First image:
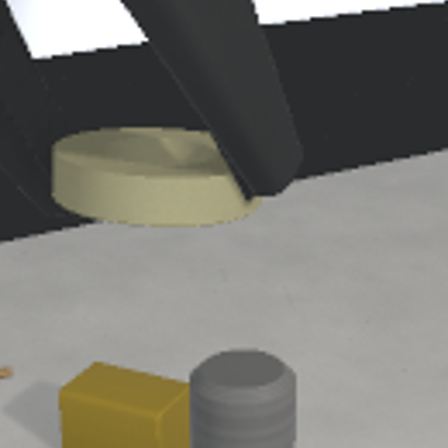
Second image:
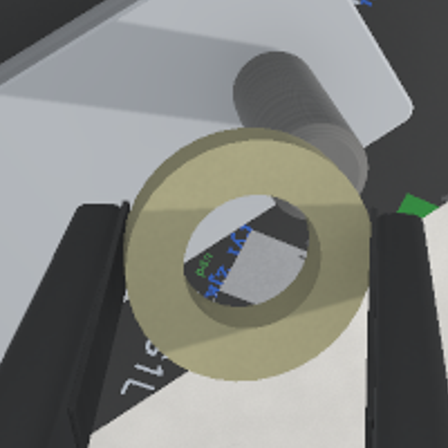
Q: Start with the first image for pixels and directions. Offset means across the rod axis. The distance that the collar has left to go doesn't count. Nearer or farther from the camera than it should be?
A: farther

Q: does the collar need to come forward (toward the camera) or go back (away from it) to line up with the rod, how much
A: forward, 9 mm

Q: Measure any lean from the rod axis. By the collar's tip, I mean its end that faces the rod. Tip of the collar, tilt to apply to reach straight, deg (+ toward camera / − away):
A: -5°

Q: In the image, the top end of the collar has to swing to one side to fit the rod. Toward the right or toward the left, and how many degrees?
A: Toward the left, 4°

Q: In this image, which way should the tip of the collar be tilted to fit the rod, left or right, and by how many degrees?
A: Right, 4 degrees

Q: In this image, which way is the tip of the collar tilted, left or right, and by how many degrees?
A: Left, 4 degrees

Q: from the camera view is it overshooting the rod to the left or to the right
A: to the left

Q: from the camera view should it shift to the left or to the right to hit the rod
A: to the right
